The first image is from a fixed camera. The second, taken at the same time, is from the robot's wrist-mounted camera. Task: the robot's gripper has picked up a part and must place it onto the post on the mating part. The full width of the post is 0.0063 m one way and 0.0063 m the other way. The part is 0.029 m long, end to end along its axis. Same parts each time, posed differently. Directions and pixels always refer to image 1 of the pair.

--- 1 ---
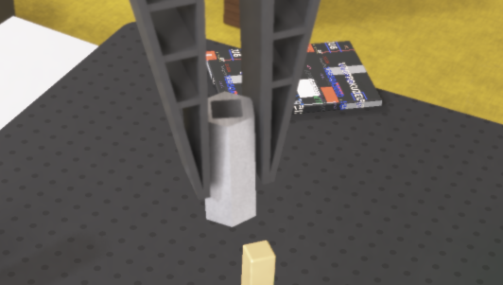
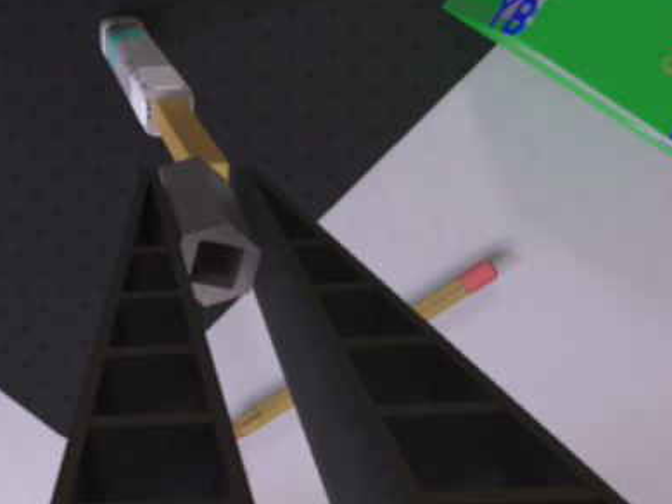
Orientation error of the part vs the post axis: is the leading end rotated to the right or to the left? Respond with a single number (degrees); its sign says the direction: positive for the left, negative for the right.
-3
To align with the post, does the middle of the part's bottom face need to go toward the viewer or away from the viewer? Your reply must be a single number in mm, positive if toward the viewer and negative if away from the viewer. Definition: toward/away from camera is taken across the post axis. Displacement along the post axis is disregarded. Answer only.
0.5
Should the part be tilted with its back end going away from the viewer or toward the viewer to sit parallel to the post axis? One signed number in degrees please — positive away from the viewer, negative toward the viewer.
2
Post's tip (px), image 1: (259, 249)
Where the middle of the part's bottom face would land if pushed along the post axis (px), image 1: (228, 247)
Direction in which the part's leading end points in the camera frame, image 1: [0.00, 0.78, 0.62]

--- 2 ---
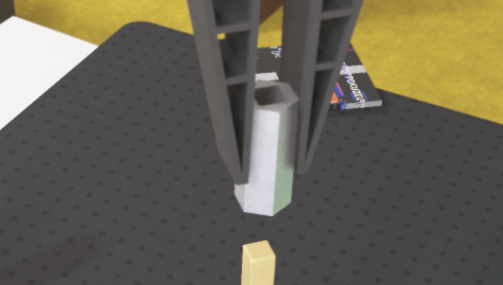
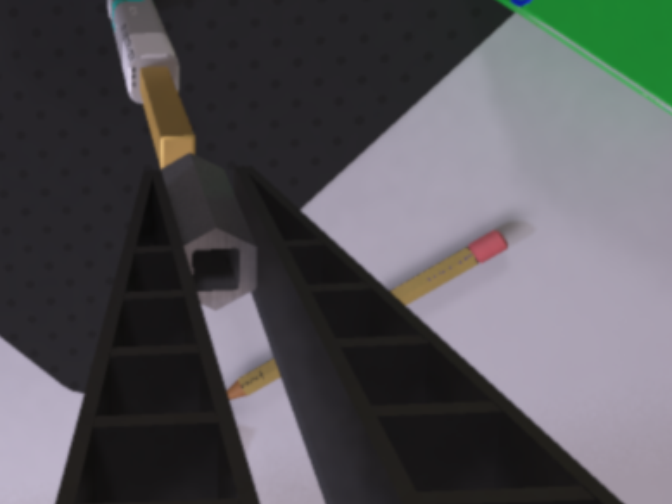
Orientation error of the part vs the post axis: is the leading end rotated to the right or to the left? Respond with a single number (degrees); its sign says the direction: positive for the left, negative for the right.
0
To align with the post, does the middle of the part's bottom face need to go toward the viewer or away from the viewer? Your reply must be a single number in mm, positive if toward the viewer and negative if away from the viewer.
0.0
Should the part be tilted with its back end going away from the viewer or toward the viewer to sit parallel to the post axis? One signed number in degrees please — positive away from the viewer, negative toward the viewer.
0
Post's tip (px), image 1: (259, 249)
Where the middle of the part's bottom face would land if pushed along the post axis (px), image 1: (259, 249)
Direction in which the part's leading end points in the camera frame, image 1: [-0.05, 0.80, 0.60]

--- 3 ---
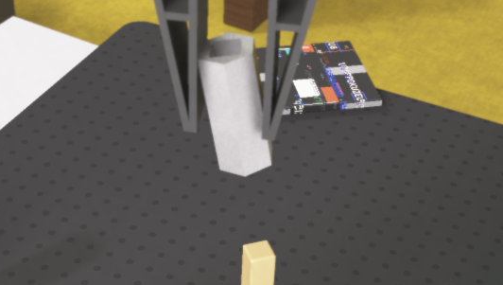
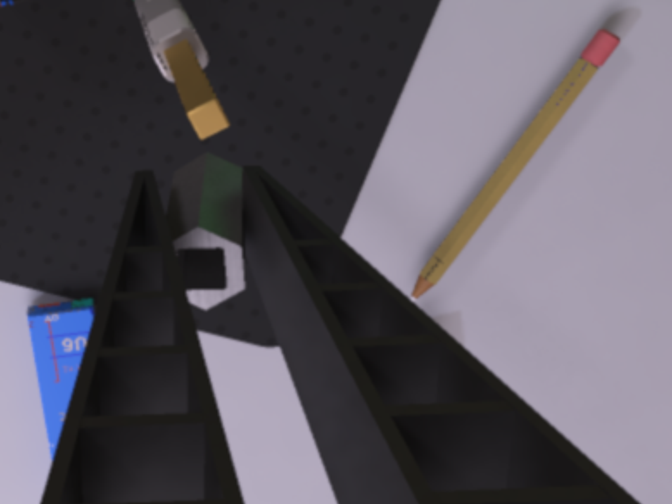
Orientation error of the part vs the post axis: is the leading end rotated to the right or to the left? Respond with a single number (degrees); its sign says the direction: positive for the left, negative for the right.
-11
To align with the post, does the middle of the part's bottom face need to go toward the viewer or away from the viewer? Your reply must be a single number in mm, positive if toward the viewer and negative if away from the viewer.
-1.4
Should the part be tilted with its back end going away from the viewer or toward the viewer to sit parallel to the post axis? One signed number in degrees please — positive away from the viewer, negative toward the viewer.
-1
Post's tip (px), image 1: (259, 249)
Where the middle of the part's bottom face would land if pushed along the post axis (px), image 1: (242, 253)
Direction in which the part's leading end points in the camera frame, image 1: [0.14, 0.81, 0.58]

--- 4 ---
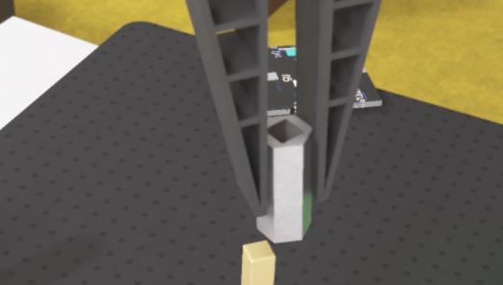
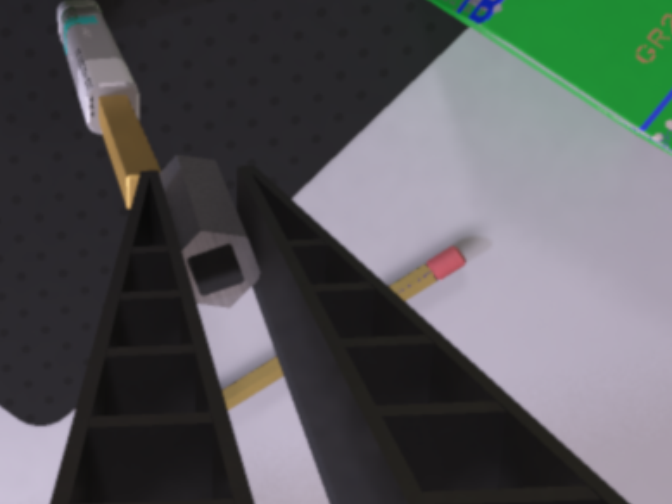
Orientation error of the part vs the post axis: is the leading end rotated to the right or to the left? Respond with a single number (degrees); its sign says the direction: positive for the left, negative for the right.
-3
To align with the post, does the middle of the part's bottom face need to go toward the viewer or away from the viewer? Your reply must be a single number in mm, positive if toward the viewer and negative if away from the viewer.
4.6
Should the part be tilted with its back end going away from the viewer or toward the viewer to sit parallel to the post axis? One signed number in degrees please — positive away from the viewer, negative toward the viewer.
2
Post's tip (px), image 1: (259, 249)
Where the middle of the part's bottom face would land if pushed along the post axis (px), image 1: (283, 238)
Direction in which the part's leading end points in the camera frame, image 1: [0.01, 0.78, 0.62]

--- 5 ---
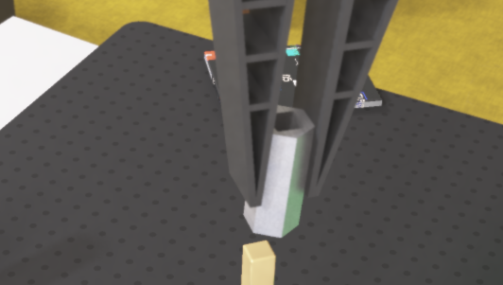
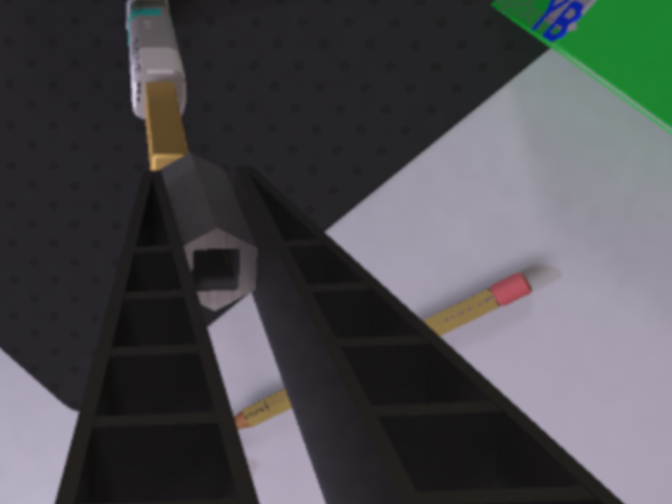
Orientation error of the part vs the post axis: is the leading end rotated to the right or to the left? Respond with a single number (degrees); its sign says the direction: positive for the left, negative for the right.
3
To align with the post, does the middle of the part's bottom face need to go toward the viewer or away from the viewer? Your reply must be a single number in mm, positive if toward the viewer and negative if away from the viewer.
1.5
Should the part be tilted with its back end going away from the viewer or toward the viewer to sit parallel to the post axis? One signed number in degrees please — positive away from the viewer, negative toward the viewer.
-1
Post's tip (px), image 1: (259, 249)
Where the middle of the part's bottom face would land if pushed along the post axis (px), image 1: (269, 246)
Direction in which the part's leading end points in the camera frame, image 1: [-0.11, 0.80, 0.59]

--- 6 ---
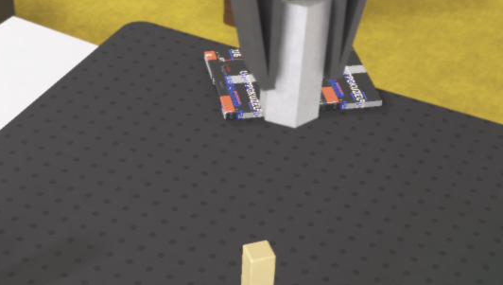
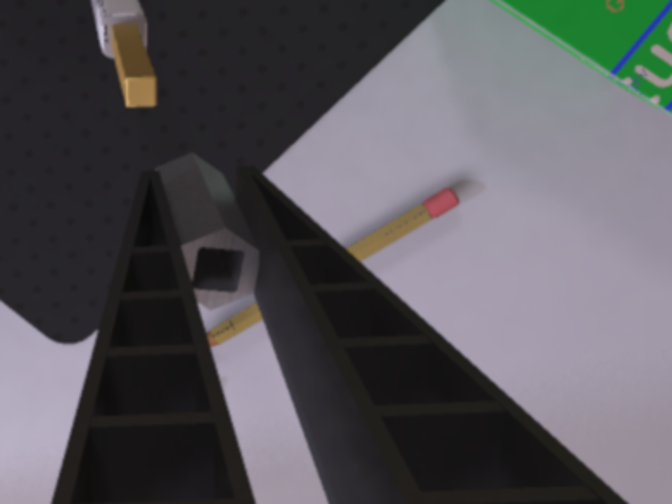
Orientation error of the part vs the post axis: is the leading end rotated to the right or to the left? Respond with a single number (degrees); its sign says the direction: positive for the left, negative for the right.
1
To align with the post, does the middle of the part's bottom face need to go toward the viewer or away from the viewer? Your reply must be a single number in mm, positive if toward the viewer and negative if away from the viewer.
-1.6
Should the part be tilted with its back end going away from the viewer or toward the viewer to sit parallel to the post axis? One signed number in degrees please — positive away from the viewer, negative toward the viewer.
0
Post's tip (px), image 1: (259, 249)
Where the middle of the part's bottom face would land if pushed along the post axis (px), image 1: (277, 255)
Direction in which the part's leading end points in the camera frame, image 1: [-0.07, 0.80, 0.59]
